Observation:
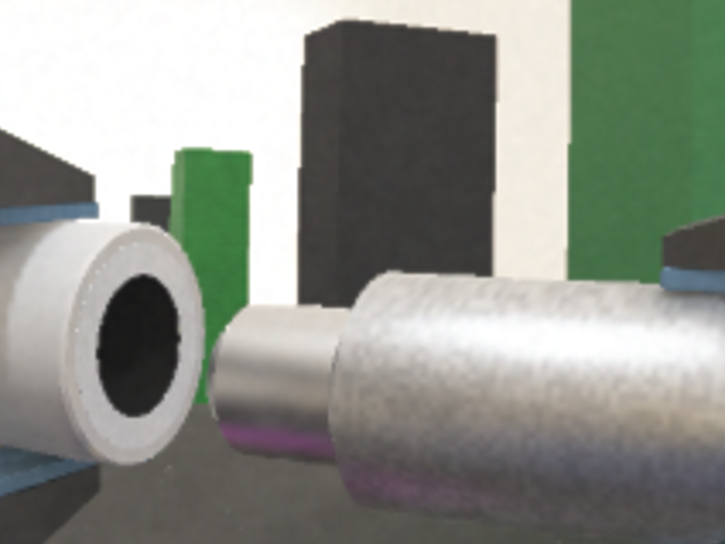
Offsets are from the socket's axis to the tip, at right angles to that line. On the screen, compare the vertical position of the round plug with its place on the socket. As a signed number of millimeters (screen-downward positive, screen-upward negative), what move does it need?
-2 mm

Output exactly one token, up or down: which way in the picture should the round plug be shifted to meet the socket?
up

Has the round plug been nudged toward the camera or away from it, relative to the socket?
Toward it
